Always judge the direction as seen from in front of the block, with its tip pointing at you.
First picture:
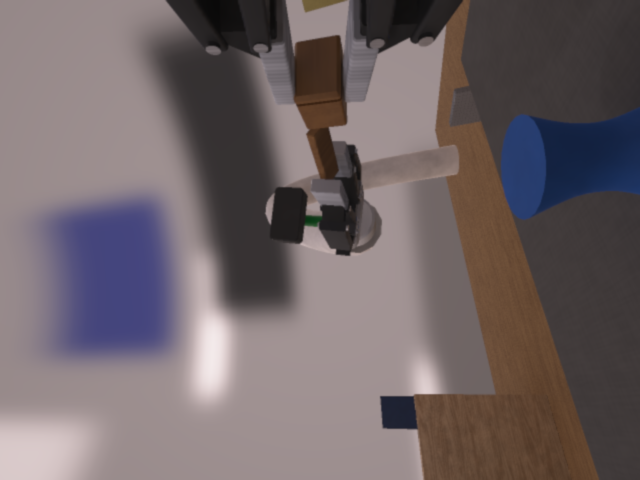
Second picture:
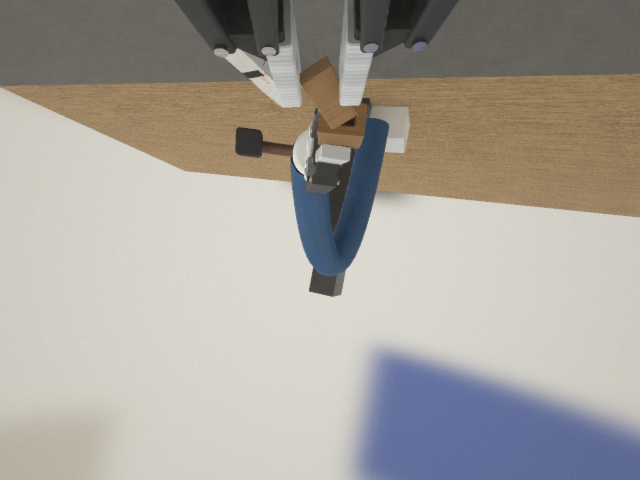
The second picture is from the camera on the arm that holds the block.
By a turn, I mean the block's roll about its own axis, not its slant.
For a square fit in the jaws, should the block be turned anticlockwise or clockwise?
anticlockwise
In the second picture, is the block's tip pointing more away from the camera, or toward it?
away
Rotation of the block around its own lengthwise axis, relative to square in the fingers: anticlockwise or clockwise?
clockwise
